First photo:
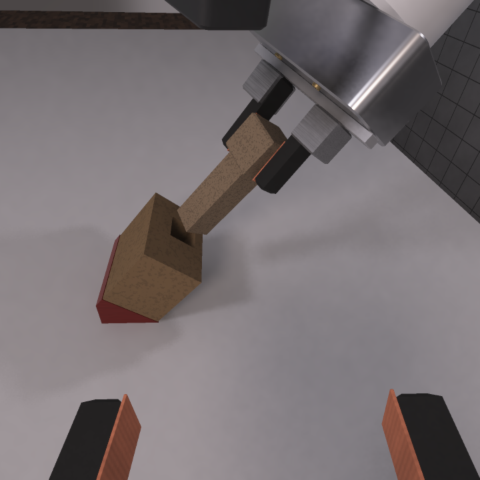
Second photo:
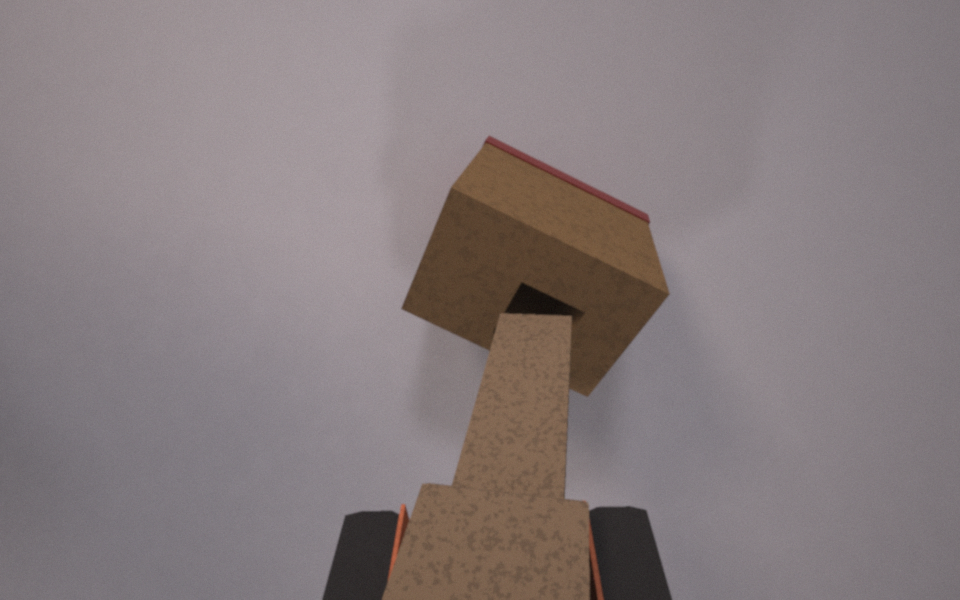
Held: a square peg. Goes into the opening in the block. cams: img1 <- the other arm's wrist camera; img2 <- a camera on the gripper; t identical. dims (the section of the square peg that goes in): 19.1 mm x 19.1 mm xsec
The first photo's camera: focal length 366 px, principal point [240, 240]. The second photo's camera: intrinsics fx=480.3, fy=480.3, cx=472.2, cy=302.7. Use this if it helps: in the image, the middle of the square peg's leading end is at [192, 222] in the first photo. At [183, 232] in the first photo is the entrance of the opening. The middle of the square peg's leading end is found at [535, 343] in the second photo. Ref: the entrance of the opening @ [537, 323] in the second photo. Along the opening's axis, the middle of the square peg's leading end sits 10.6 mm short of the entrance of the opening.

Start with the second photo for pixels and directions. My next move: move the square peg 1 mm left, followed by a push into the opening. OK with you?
No. Roll the square peg 27.7° clockwise, as seen from its tail end. Then make that move, and push it straight in.
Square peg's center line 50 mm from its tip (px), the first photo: [237, 174]
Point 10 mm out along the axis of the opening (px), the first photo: [191, 223]
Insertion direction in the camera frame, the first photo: [-0.65, 0.59, 0.48]
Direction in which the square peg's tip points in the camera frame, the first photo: [-0.65, 0.59, 0.48]
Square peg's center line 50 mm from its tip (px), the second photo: [513, 494]
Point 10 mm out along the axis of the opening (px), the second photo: [534, 342]
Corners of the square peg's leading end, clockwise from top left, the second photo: [500, 313], [571, 316], [570, 373], [503, 369]
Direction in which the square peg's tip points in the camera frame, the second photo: [0.20, -0.50, 0.84]
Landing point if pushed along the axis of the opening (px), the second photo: [538, 323]
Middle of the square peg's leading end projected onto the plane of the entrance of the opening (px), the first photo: [183, 231]
